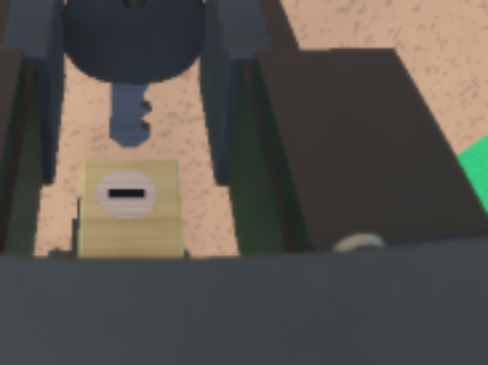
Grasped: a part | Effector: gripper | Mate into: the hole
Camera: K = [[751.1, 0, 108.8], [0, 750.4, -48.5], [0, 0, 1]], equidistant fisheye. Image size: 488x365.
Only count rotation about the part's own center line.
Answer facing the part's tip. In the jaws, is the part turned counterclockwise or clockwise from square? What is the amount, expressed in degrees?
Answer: 0°
